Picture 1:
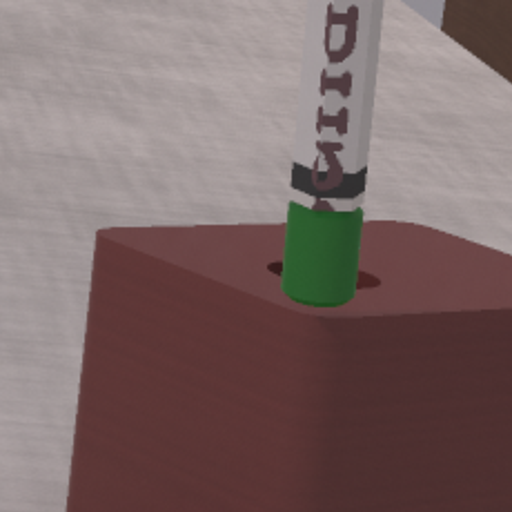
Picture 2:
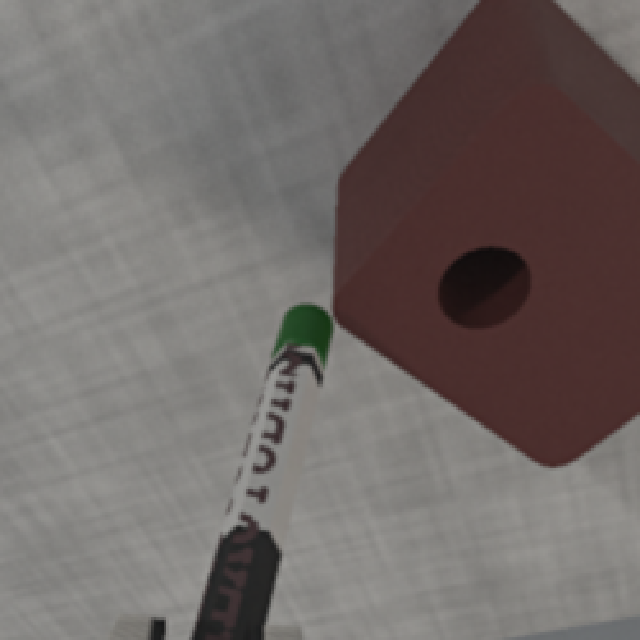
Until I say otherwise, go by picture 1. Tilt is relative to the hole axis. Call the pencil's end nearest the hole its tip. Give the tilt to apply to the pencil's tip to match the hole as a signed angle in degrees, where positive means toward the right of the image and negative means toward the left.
-2°
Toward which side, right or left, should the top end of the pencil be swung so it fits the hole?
right
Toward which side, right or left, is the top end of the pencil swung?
left
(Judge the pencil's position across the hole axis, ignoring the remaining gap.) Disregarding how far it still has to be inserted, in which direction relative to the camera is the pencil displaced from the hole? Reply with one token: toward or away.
toward
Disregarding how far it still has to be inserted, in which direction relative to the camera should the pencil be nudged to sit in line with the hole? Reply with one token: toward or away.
away
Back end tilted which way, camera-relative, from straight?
Toward the camera.
